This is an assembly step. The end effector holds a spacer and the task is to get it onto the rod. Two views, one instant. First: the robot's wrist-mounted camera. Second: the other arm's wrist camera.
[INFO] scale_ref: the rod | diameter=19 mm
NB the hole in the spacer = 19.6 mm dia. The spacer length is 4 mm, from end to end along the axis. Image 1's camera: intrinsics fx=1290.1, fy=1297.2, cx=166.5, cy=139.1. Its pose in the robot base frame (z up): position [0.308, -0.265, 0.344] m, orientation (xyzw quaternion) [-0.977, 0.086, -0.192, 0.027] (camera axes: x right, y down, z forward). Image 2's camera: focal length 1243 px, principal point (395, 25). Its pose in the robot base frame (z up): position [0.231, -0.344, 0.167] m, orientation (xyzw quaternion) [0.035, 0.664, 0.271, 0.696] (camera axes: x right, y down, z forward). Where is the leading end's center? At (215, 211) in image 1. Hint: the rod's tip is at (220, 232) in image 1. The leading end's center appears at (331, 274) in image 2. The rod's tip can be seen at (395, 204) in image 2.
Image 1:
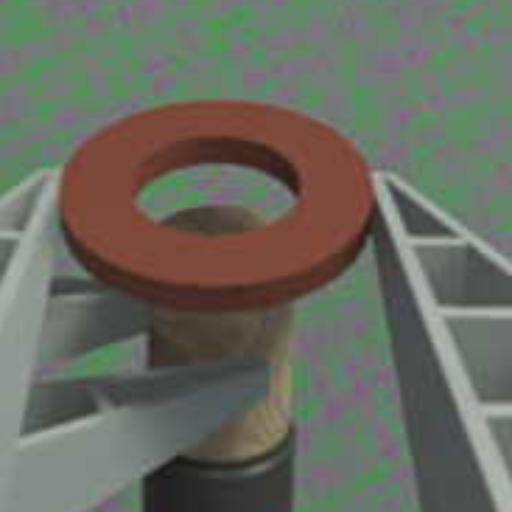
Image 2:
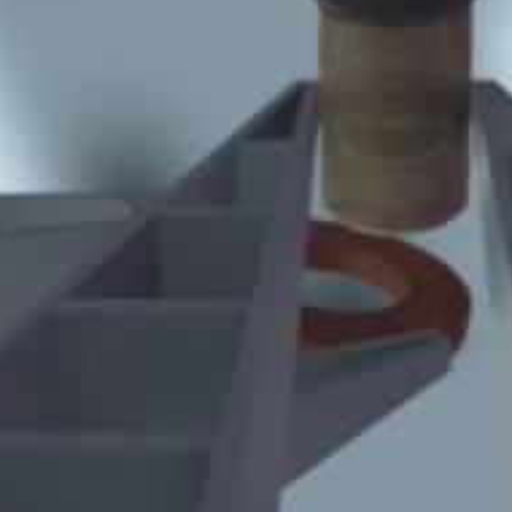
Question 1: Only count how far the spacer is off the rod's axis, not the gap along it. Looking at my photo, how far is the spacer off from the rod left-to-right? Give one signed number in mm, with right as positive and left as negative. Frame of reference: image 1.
-1 mm
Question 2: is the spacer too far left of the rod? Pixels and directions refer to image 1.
yes
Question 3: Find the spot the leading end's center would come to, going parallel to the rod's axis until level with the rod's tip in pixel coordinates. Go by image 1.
(215, 267)
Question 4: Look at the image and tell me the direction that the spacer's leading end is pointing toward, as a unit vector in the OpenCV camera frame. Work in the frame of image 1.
[0.03, 0.83, 0.55]
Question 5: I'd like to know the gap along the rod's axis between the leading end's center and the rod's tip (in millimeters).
7 mm
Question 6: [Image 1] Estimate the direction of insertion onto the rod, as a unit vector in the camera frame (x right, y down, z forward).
[0.00, 0.93, 0.37]
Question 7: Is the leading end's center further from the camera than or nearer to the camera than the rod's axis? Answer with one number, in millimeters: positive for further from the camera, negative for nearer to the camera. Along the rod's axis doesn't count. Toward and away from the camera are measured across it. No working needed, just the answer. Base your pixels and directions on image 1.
-9
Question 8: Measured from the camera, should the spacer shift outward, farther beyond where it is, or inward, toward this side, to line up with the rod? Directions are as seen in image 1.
Outward
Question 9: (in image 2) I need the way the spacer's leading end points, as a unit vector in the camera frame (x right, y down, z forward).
[0.17, -0.96, -0.22]
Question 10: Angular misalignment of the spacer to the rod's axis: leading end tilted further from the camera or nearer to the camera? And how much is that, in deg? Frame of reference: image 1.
Further, 11.6°
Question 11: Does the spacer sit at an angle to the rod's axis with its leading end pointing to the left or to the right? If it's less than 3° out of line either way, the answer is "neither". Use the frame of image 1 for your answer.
neither
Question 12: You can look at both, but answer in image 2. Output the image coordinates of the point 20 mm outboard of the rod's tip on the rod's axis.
(395, 338)
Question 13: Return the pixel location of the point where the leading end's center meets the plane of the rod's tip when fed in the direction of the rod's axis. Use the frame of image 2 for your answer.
(330, 223)
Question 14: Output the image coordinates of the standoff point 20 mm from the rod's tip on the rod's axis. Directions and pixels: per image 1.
(222, 82)
